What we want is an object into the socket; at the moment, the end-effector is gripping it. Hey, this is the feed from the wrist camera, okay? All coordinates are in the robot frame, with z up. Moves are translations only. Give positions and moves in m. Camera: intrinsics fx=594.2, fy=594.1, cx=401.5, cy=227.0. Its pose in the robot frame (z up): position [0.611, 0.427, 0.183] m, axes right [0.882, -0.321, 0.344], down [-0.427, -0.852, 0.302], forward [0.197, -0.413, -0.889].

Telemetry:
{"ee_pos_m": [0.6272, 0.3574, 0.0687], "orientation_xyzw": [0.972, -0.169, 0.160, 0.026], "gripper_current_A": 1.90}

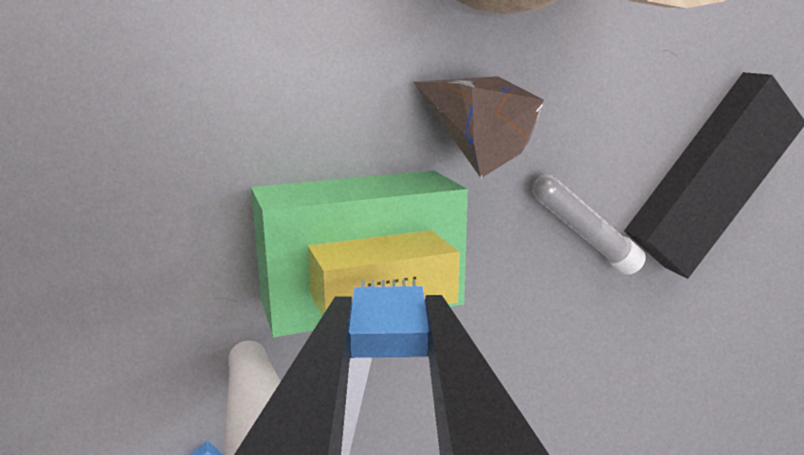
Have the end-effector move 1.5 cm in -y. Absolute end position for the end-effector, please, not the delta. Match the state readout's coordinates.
[0.6272, 0.3424, 0.0687]
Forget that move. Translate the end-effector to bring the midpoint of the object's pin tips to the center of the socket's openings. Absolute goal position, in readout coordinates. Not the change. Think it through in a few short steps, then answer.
Now at [0.6272, 0.3574, 0.0687]
Move by [0.0022, -0.0053, -0.0080]
x: 0.6272 + 0.0022 = 0.6294
y: 0.3574 - 0.0053 = 0.3521
z: 0.0687 - 0.0080 = 0.0607
So: [0.6294, 0.3521, 0.0607]
